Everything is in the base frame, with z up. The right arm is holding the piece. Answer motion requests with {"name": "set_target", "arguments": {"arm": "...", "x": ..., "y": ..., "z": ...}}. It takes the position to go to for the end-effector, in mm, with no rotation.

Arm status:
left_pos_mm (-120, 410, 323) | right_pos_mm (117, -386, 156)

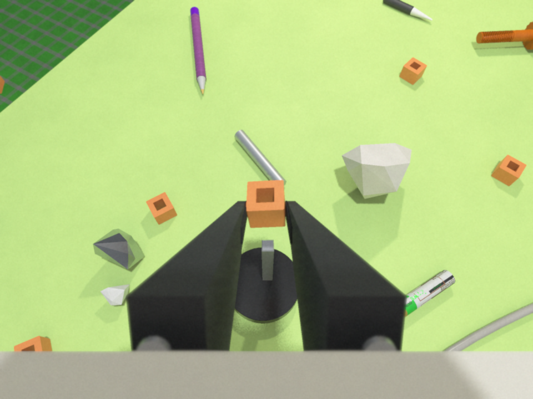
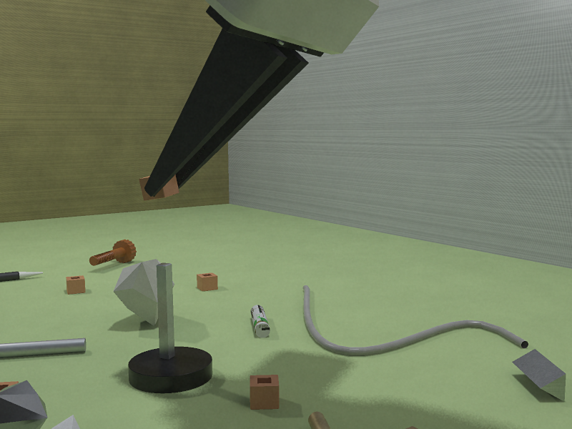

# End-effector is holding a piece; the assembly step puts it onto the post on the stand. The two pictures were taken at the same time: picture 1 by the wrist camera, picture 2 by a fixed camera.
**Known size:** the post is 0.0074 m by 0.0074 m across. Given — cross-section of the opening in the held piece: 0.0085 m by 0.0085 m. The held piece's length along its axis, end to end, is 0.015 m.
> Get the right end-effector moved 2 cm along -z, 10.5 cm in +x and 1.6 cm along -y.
{"name": "set_target", "arguments": {"arm": "right", "x": 222, "y": -402, "z": 136}}
